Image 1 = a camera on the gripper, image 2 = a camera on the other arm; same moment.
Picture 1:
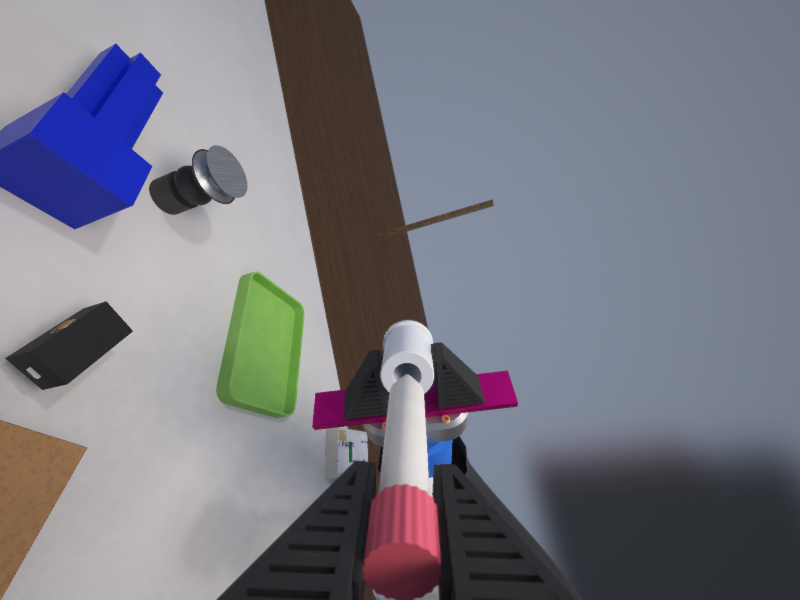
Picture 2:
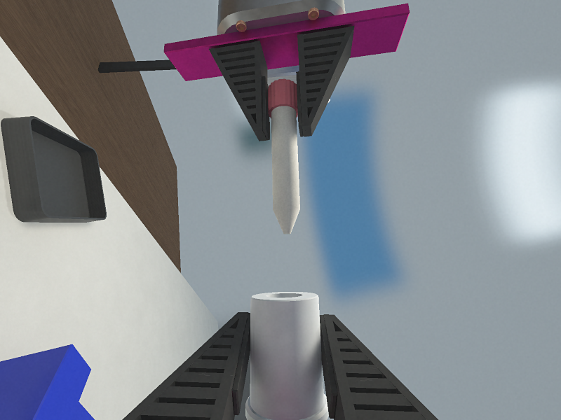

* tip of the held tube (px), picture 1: x=407, y=378
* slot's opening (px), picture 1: x=407, y=375
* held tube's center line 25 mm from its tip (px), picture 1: x=406, y=418
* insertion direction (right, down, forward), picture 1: [0.03, -0.29, 0.96]
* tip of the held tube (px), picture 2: x=287, y=233
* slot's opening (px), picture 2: x=284, y=295
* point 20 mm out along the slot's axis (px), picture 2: x=283, y=240
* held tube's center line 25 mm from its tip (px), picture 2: x=285, y=179
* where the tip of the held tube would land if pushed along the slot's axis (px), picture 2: x=288, y=291
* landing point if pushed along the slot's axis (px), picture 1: x=407, y=350

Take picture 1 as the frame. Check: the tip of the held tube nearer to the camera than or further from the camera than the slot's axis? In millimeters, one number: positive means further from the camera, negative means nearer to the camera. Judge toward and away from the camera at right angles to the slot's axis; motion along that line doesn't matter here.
-12.6

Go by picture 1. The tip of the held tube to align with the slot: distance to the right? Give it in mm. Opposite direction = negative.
0.0

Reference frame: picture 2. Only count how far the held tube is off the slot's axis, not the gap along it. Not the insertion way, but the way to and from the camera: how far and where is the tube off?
12.5 mm too far from the camera

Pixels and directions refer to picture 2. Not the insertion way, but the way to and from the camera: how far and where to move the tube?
12.5 mm closer to the camera
